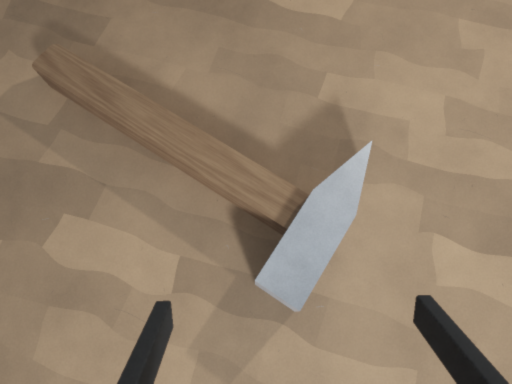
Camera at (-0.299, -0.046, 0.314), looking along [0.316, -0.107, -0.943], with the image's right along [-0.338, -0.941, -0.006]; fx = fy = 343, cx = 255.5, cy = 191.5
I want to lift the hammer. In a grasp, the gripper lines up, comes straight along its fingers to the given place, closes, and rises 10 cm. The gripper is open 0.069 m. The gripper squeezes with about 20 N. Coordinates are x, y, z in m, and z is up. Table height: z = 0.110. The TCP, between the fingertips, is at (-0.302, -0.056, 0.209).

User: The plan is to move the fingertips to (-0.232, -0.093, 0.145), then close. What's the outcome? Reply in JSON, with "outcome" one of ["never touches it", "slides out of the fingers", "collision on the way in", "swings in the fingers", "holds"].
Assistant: {"outcome": "never touches it"}

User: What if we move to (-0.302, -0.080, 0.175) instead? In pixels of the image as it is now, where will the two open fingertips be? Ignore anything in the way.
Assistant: (255, 290) and (432, 286)

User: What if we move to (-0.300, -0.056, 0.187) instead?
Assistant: (186, 308) and (383, 304)

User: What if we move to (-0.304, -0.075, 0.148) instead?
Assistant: (245, 304) and (396, 301)

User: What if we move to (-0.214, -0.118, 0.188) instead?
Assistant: (268, 68) and (423, 64)

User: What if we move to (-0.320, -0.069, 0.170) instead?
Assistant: (242, 348) and (423, 344)

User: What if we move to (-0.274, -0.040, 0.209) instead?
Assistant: (102, 241) and (326, 236)
